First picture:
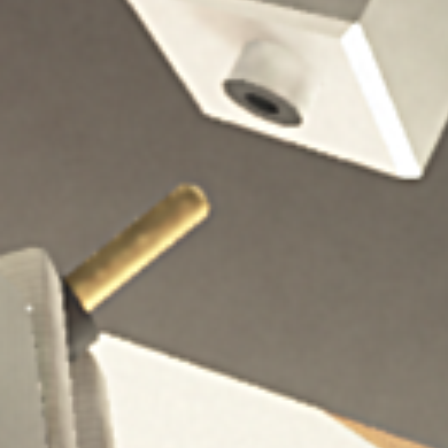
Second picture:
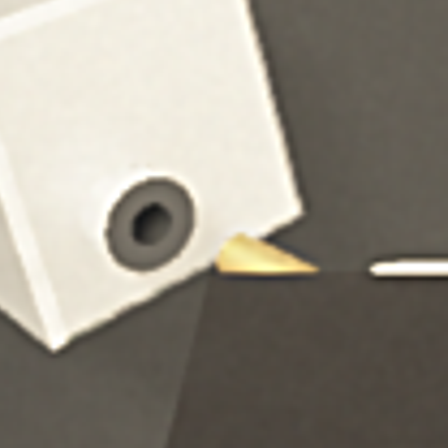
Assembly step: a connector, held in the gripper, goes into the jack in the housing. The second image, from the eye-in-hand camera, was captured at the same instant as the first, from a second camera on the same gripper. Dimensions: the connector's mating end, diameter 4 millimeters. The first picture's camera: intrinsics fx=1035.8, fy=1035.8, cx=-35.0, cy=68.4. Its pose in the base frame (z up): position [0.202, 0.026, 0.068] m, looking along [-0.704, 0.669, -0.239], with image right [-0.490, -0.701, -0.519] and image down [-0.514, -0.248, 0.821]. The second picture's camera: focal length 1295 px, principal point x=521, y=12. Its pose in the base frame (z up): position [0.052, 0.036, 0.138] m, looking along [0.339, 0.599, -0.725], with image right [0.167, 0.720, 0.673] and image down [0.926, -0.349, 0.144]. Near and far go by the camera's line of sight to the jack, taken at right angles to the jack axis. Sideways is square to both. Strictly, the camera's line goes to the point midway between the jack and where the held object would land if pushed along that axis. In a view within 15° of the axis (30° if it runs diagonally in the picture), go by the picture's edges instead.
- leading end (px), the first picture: x=198, y=195
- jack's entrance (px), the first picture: x=261, y=103
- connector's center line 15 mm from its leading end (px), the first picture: x=90, y=282
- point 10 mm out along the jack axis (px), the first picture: x=218, y=182
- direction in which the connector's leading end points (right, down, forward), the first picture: [0.79, -0.56, 0.25]
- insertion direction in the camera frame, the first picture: [0.52, -0.82, 0.24]
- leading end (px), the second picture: x=229, y=250
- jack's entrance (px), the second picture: x=151, y=224
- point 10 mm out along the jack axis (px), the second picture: x=203, y=253
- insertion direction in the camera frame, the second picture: [-0.67, -0.14, 0.73]
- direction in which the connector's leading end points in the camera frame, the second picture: [-0.85, -0.31, 0.43]
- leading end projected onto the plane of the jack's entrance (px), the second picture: x=164, y=215
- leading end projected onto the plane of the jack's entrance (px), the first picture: x=250, y=100

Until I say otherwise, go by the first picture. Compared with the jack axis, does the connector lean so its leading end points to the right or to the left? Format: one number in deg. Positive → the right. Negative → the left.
21

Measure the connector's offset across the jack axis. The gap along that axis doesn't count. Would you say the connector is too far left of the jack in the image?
Yes

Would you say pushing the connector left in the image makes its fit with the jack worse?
Yes

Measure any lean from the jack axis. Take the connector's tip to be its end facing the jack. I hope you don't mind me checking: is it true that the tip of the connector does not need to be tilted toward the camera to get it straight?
No

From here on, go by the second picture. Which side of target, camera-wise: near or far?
Far.

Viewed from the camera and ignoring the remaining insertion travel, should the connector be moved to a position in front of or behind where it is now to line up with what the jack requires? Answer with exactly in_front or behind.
in_front

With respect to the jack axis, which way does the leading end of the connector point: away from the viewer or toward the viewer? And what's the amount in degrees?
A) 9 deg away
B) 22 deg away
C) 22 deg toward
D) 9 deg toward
C

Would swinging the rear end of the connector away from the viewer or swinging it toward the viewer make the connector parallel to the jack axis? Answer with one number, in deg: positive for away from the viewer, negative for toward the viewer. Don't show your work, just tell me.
-22
